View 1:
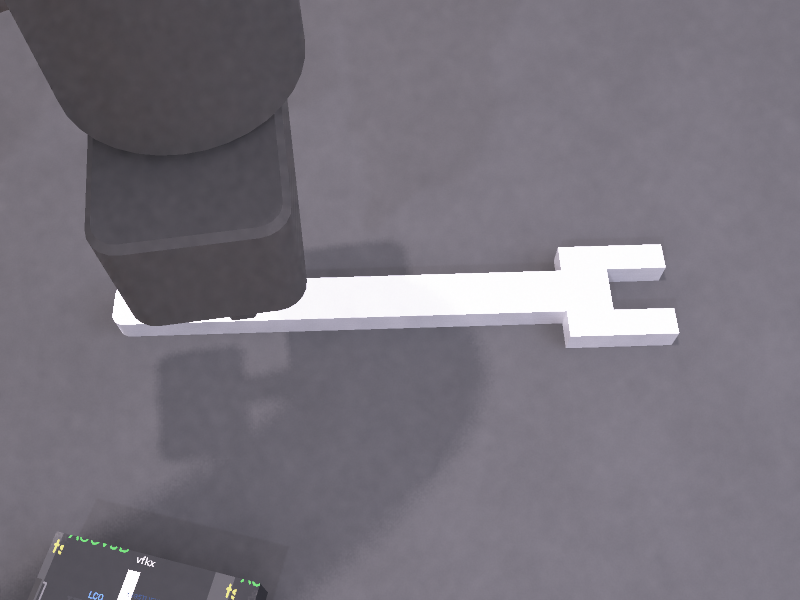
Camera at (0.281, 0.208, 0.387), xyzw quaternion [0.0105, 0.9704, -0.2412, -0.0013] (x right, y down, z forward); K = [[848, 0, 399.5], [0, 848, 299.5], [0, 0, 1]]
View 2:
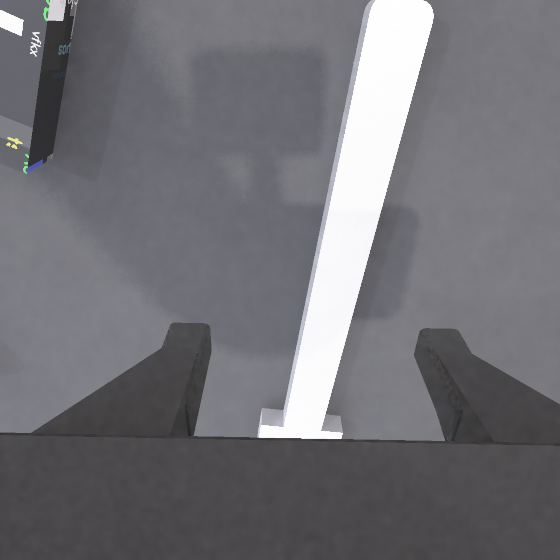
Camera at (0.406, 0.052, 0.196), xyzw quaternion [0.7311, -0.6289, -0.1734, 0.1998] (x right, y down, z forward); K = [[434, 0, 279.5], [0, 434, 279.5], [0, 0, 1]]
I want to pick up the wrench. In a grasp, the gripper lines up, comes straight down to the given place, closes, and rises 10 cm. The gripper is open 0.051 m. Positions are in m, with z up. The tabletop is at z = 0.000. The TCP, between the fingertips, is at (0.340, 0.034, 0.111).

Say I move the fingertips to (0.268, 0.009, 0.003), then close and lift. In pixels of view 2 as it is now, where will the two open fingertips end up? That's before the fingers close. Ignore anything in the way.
(274, 322) and (366, 324)

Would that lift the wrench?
Yes
